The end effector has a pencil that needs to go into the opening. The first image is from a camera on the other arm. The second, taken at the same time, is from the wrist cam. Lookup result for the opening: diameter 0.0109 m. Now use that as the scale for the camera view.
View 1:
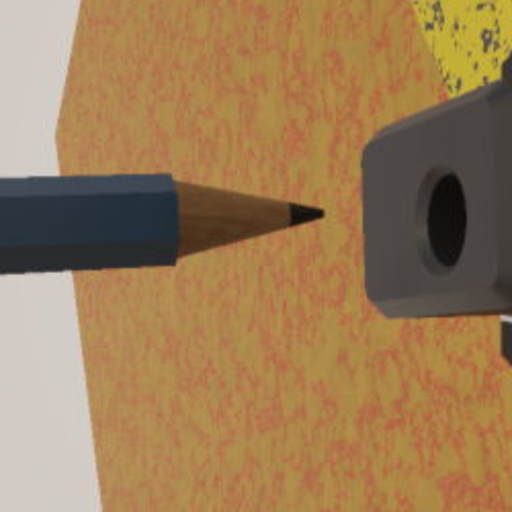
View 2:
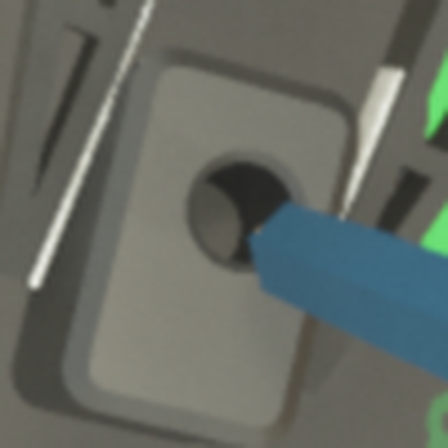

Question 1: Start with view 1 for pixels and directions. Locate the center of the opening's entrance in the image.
[439, 220]

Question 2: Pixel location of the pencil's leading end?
[323, 213]

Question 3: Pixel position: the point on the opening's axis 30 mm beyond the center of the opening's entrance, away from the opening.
[184, 216]

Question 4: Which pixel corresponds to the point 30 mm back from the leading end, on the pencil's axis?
[42, 224]

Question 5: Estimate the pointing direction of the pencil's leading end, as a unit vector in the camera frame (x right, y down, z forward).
[0.92, -0.04, 0.39]

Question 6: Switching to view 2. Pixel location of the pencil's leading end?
[258, 236]

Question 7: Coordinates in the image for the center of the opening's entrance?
[247, 211]

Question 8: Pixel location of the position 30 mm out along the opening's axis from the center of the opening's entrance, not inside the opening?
[319, 190]

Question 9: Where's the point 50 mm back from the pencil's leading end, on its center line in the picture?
[397, 293]

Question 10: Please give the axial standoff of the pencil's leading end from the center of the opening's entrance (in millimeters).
13 mm

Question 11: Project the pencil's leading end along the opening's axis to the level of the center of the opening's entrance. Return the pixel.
[229, 243]

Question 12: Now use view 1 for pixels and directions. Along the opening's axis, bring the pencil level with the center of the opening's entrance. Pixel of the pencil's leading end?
[424, 215]

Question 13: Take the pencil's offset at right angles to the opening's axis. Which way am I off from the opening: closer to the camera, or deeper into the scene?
Deeper into the scene.

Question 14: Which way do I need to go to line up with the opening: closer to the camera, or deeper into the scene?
Closer to the camera.

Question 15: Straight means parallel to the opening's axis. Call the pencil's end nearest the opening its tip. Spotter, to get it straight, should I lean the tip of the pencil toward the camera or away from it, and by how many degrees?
Away from the camera, 8.3°

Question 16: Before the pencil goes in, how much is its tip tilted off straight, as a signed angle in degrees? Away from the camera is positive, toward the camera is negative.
-8.3°

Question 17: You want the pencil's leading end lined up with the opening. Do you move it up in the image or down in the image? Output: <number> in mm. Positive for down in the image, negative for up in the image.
1
